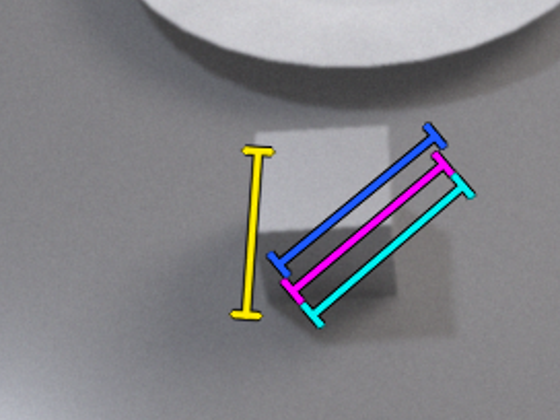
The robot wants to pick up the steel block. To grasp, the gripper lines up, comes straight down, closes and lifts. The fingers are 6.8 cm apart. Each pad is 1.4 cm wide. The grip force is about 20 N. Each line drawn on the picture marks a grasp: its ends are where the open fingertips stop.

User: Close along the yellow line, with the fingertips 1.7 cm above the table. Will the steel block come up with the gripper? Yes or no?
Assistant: Yes
